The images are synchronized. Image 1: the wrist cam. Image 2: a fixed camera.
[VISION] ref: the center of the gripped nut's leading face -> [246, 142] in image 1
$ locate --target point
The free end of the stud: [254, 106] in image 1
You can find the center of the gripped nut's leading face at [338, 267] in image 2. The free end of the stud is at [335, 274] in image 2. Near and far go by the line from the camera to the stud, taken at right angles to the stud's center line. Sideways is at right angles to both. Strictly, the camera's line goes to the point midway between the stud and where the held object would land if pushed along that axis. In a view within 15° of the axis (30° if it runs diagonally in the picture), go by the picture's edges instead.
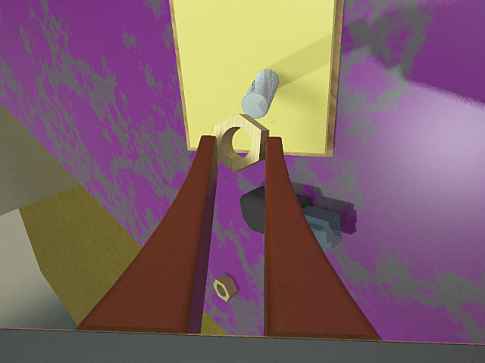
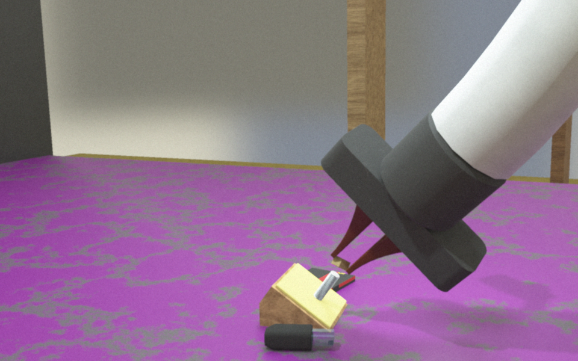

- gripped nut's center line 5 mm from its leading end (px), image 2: [341, 261]
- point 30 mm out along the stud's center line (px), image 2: [358, 244]
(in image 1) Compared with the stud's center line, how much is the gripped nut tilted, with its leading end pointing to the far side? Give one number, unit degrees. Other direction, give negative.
16
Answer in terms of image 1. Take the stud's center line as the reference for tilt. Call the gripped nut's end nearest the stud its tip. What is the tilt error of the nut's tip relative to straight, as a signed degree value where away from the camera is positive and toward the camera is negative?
+16°
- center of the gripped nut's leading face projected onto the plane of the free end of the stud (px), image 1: [252, 129]
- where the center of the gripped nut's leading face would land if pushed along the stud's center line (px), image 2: [332, 276]
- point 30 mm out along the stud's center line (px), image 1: [230, 153]
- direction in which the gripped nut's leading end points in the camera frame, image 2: [-0.45, 0.89, -0.10]
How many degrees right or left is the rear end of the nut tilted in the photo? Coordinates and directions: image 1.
20° left.
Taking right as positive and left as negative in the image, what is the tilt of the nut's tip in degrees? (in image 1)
20°
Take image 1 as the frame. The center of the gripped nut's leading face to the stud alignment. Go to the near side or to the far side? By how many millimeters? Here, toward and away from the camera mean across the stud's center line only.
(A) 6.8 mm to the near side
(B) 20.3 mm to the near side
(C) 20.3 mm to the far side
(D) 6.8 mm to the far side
A
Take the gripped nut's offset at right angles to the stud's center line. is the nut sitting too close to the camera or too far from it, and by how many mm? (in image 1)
too far from the camera, 6.8 mm
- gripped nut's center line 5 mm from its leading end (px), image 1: [238, 142]
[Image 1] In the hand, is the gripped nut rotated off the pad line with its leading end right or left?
right
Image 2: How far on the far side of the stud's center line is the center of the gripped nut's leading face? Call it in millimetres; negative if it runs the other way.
-7.1
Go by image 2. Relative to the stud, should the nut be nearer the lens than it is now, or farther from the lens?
Farther
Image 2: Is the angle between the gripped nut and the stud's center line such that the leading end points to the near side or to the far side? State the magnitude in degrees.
near side, 23 deg
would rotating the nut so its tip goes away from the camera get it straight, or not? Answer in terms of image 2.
yes
